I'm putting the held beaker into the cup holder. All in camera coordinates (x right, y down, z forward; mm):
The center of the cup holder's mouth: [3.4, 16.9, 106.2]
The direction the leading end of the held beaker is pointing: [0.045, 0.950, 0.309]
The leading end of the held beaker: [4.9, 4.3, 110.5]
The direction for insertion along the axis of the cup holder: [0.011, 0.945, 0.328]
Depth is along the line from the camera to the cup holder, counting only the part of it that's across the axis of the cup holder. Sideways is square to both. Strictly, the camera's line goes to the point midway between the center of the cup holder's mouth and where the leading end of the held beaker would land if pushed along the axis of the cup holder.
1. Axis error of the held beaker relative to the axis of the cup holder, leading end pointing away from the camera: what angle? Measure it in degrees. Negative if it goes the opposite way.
-1

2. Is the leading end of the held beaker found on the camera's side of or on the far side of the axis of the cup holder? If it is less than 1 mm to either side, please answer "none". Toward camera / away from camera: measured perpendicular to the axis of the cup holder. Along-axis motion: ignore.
Far side

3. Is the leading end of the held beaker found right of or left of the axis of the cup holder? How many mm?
Right, 1.3 mm

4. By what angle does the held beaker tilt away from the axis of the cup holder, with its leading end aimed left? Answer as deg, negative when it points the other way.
-2
